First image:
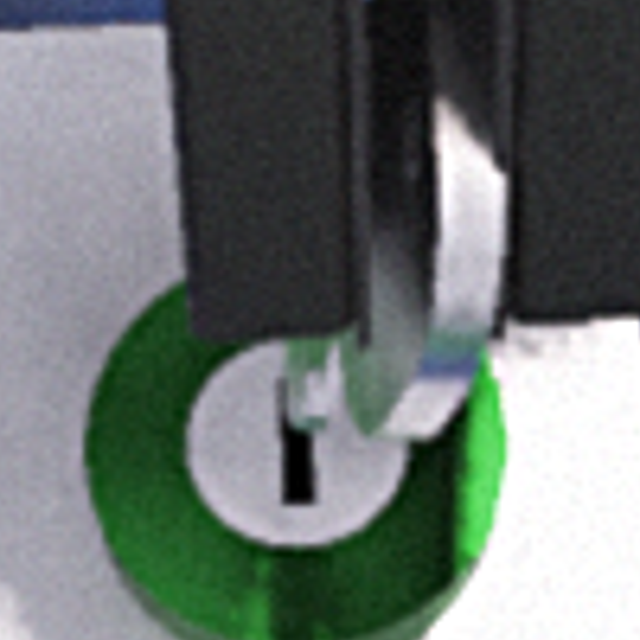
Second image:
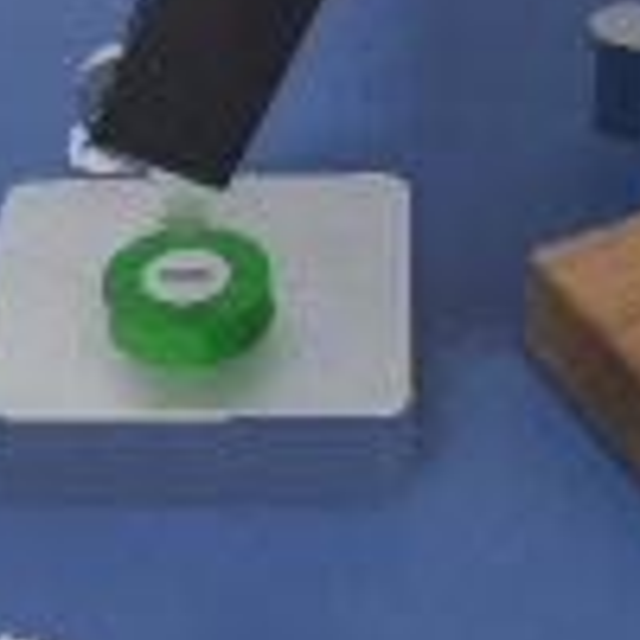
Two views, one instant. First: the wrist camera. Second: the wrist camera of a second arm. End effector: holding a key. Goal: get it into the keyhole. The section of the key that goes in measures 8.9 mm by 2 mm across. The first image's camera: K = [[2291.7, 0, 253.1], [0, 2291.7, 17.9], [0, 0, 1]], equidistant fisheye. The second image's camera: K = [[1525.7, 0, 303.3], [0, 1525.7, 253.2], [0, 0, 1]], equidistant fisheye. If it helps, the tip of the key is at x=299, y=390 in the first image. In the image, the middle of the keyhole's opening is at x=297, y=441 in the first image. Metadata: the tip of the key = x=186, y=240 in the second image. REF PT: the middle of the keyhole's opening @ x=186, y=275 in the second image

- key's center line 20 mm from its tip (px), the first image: x=364, y=274
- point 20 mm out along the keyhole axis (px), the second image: x=173, y=179
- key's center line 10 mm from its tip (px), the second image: x=177, y=199
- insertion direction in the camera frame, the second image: [0.05, 0.80, 0.60]
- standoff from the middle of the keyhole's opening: 7.8 mm
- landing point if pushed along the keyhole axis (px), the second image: x=190, y=276
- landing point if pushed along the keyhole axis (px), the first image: x=300, y=429
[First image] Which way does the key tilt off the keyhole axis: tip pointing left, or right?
left
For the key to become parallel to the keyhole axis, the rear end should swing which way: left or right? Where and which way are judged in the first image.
left
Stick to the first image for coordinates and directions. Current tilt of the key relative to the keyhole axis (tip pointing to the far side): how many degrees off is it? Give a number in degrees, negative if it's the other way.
1.1
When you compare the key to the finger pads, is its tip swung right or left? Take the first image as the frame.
left
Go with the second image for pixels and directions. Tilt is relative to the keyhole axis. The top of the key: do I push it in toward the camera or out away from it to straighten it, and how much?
Out away from the camera, 11.4 degrees
